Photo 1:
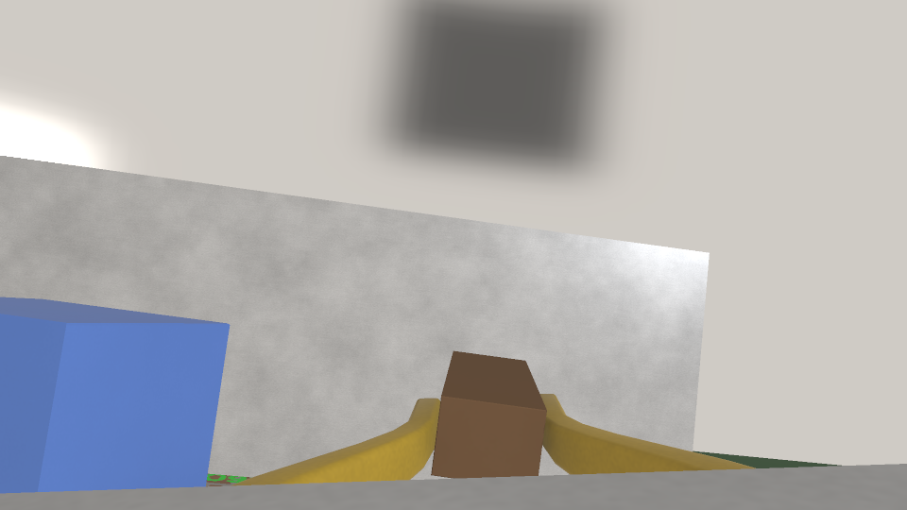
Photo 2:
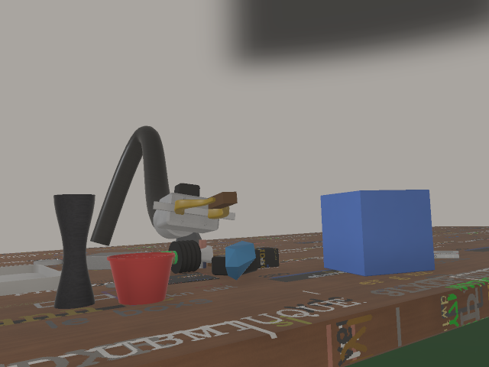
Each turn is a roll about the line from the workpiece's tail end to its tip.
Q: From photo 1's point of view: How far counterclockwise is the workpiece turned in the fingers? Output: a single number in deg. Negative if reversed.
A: -10

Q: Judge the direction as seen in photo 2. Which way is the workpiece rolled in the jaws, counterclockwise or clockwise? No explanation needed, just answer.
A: Counterclockwise

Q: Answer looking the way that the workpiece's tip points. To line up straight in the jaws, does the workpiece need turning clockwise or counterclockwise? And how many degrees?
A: 10° counterclockwise
